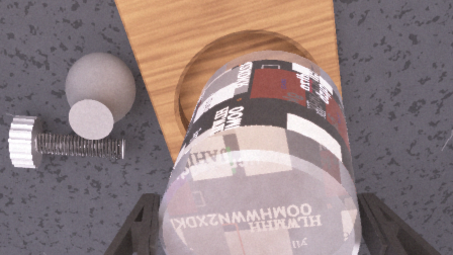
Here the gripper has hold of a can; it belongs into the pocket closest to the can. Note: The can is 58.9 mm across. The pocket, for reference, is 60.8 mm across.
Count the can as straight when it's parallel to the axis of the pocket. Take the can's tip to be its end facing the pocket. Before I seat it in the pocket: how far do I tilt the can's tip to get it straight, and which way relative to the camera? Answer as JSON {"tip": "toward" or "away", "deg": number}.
{"tip": "toward", "deg": 3}
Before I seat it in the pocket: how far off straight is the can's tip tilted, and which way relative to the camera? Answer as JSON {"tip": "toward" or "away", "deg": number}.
{"tip": "away", "deg": 3}
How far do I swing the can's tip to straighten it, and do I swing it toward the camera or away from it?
3°, toward the camera
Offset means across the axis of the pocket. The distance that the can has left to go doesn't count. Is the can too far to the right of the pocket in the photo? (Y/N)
Y
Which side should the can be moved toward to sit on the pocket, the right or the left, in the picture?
left
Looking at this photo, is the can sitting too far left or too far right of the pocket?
It's sitting too far right.
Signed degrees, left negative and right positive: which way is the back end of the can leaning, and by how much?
-10°
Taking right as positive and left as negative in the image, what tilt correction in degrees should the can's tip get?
-10°
